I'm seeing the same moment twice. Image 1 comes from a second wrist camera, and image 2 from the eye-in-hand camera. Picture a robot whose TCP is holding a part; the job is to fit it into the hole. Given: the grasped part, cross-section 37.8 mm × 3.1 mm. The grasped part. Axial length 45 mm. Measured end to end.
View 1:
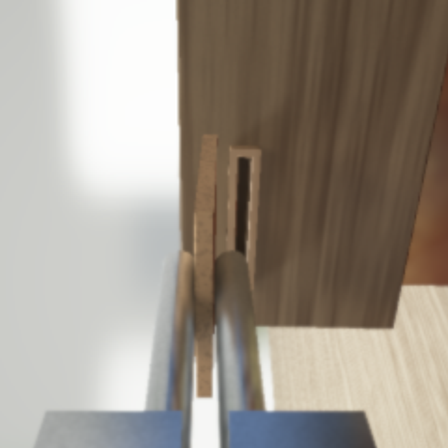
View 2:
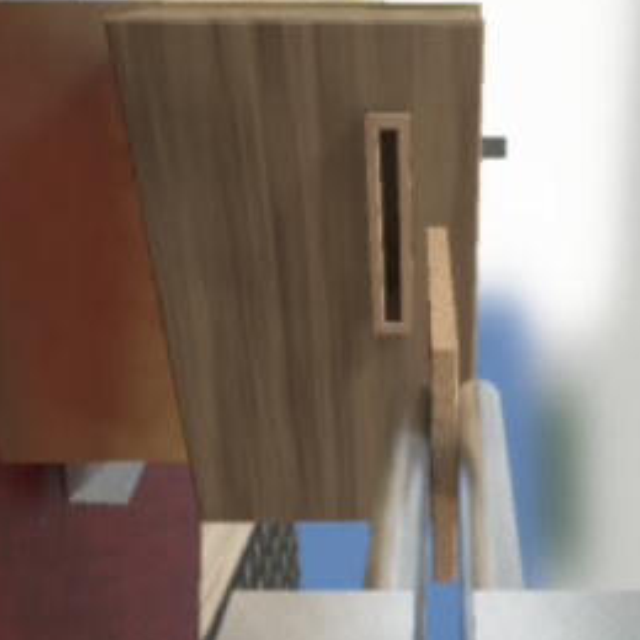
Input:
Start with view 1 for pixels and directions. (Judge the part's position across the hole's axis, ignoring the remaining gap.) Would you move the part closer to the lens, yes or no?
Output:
No
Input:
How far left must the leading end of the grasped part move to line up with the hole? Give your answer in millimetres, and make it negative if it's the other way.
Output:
-8.3
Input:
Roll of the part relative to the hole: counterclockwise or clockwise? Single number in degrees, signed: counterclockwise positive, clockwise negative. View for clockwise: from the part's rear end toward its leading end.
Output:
0
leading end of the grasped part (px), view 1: (209, 213)
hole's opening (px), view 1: (242, 224)
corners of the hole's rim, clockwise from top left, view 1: (238, 157), (251, 157), (245, 283), (234, 283)
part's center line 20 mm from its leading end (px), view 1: (207, 250)
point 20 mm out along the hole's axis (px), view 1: (244, 258)
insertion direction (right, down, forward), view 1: [0.03, -0.51, 0.86]
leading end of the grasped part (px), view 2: (437, 329)
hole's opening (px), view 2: (390, 232)
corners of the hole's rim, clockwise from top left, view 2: (377, 129), (396, 129), (401, 323), (384, 323)
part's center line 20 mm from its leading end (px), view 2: (439, 383)
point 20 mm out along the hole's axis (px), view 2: (386, 268)
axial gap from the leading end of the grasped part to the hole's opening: 19.1 mm
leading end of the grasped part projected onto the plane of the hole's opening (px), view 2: (435, 290)
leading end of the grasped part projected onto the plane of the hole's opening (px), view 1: (211, 183)
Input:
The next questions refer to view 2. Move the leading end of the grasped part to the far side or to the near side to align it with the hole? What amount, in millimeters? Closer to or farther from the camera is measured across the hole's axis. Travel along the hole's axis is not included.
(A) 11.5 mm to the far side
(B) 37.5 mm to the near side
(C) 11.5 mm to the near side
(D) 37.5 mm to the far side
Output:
C
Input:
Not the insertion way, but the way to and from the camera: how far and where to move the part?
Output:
11.5 mm closer to the camera
